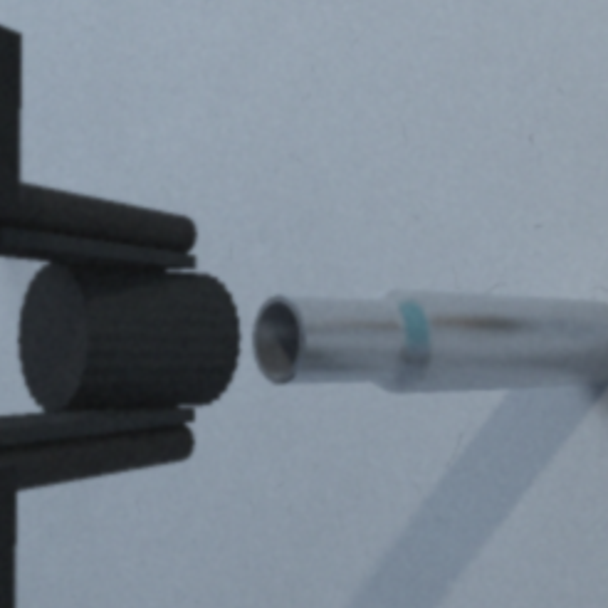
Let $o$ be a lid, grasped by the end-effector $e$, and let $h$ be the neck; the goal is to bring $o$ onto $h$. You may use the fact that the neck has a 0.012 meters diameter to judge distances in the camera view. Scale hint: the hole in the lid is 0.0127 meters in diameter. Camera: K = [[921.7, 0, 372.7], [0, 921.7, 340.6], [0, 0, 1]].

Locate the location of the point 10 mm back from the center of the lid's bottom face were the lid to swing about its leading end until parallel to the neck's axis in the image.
[124, 338]
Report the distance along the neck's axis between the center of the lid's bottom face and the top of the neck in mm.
11.4 mm
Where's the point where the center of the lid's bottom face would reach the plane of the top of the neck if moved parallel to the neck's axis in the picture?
[277, 340]
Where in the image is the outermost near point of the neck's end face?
[304, 339]
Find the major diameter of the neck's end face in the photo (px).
91
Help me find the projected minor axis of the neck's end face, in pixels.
53
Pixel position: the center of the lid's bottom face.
[200, 339]
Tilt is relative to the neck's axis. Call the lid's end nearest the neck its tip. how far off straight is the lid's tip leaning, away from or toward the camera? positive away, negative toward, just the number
+4°
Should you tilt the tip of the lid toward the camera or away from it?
toward
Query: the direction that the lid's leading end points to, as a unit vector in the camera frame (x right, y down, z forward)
[0.70, 0.01, 0.71]
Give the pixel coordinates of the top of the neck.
[277, 339]
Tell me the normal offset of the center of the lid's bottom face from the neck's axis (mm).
0.2
